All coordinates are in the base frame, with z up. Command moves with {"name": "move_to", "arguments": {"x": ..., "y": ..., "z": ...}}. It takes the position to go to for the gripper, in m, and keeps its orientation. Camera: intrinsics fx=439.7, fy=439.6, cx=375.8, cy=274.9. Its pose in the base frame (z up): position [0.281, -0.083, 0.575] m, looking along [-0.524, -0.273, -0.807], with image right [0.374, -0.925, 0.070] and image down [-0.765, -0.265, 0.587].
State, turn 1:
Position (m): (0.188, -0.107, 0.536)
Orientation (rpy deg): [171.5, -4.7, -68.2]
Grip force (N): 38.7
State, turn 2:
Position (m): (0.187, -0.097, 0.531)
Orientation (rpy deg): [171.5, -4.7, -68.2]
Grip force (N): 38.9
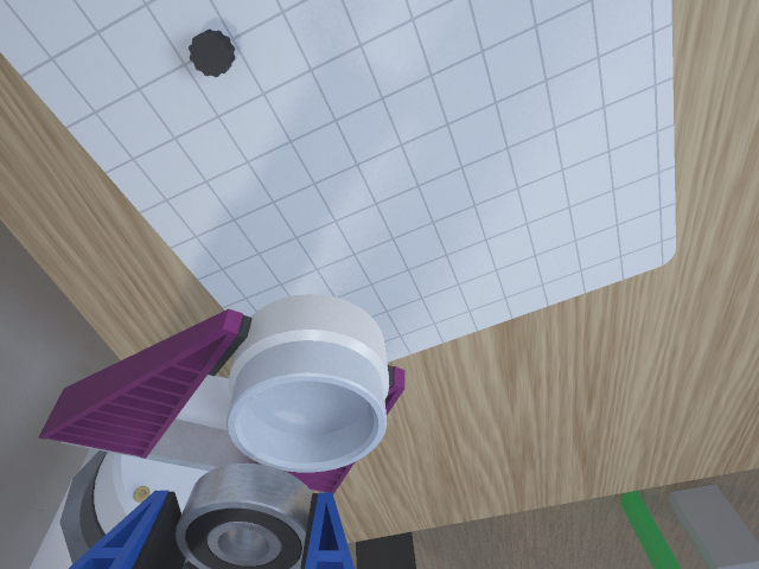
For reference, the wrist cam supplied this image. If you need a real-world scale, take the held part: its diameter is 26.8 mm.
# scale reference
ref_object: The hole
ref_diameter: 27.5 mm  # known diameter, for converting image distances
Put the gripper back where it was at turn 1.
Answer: {"name": "move_to", "arguments": {"x": 0.188, "y": -0.107, "z": 0.536}}
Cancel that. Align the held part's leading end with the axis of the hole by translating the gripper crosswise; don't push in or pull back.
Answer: {"name": "move_to", "arguments": {"x": 0.206, "y": -0.103, "z": 0.531}}
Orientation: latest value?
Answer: [171.5, -4.7, -68.2]
